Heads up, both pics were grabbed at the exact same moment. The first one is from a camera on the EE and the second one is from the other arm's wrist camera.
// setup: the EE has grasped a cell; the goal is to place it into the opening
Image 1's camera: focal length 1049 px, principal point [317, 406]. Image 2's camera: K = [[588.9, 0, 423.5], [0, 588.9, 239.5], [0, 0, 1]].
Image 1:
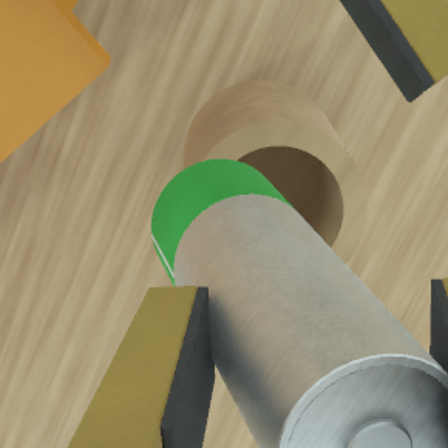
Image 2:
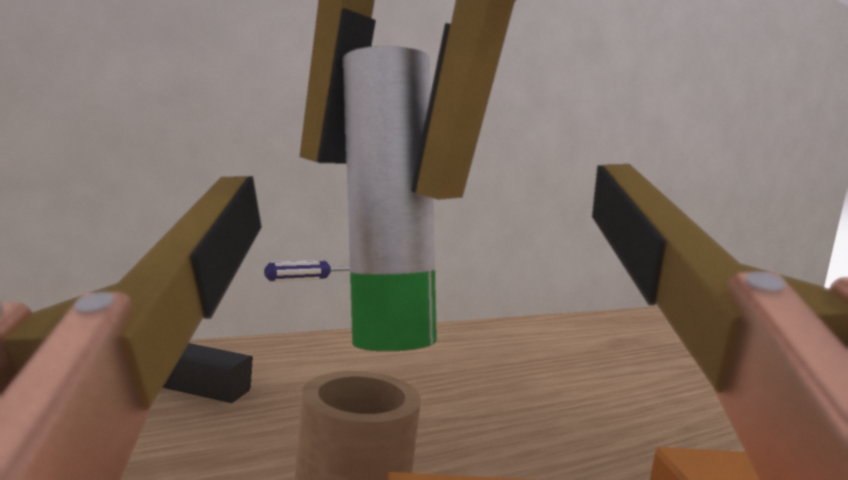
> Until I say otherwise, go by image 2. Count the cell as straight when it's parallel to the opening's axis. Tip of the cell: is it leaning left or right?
Right.
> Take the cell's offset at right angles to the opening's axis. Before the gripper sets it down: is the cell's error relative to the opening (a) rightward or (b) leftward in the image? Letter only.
a
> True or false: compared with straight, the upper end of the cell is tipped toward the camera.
False
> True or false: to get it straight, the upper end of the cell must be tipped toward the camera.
True
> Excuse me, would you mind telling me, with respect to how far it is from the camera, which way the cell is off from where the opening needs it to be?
Too near the camera
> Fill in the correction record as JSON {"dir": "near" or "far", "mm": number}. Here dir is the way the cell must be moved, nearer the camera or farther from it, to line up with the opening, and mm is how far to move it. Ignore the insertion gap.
{"dir": "far", "mm": 9.9}
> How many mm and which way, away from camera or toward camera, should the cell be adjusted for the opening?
9.9 mm away from the camera.
